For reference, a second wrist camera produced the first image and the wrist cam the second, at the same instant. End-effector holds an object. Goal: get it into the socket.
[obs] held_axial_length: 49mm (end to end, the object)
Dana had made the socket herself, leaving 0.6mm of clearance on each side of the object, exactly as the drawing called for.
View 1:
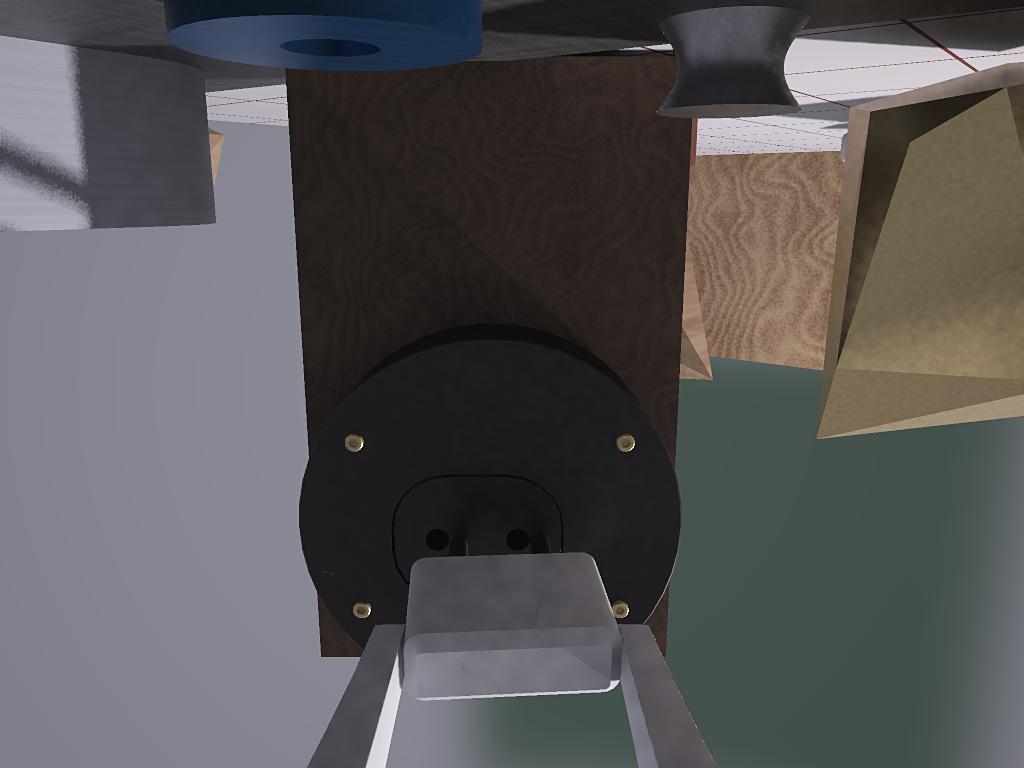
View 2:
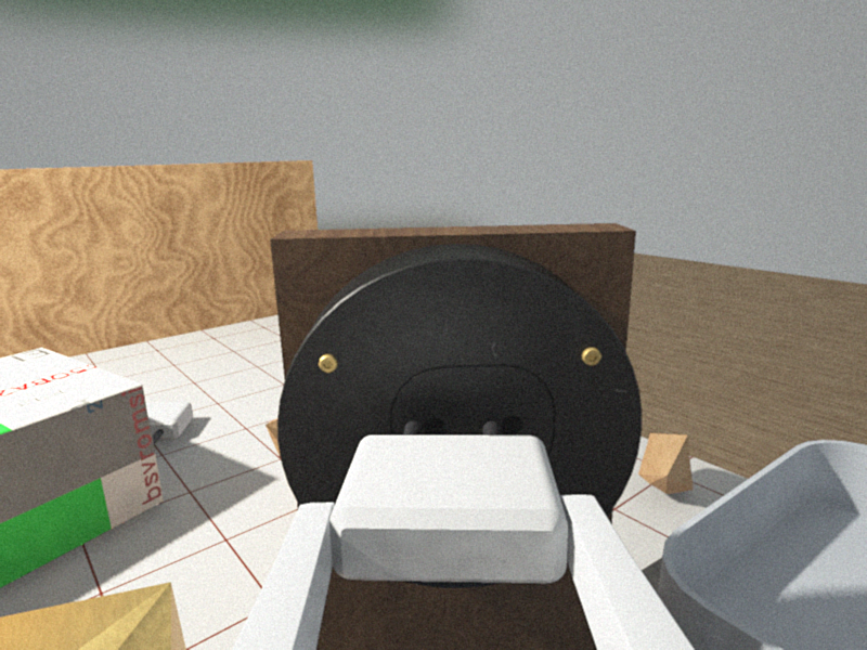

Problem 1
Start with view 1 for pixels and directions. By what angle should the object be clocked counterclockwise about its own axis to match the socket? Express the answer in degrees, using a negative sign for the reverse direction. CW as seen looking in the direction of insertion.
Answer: 0.0
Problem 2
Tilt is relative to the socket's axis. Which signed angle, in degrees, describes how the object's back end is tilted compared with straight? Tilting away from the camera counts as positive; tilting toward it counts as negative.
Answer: +2.6°
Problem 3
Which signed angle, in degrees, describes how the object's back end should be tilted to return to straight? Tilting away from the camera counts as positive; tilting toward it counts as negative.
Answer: -2.6°
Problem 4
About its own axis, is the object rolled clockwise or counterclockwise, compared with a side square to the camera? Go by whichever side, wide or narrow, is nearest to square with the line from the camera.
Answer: Clockwise
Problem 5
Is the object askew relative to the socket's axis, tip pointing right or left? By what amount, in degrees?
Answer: 4.4° left
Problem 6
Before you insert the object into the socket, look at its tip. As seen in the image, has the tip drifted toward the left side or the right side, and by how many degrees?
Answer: The left side, 4.4 degrees
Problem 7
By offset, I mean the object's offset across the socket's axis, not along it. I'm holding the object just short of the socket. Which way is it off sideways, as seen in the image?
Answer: Right.
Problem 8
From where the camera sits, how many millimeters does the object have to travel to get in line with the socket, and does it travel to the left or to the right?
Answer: 5.0 mm, to the left
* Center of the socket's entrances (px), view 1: [477, 539]
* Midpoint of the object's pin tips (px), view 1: [498, 542]
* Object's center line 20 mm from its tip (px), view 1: [504, 586]
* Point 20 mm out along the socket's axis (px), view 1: [473, 579]
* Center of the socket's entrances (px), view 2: [473, 427]
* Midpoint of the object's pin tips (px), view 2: [452, 428]
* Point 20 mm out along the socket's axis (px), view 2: [481, 470]
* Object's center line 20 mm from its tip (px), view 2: [451, 468]
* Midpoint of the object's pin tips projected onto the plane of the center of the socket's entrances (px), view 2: [452, 426]
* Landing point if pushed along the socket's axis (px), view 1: [498, 540]
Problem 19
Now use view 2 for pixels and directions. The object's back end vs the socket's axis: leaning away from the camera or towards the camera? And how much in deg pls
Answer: 3.5° towards
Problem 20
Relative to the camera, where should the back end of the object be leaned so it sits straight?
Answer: Away from the camera
